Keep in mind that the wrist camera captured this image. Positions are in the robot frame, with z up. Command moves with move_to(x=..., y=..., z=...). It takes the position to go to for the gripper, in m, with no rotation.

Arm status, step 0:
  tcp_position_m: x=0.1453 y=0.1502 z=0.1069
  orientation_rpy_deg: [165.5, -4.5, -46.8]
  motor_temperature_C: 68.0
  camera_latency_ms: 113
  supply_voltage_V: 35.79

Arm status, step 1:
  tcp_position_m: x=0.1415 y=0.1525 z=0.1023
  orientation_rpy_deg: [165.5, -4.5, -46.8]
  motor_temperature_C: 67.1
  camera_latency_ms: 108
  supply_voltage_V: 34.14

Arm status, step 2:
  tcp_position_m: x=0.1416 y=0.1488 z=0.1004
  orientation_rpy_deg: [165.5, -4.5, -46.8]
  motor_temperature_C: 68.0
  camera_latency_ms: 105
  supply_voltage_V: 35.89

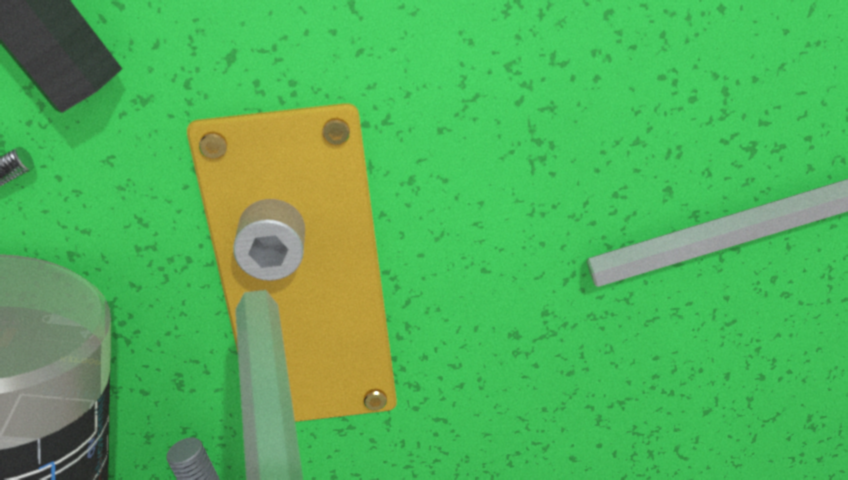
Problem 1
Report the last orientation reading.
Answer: [165.5, -4.5, -46.8]
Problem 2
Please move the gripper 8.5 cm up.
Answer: move_to(x=0.1416, y=0.1488, z=0.1854)
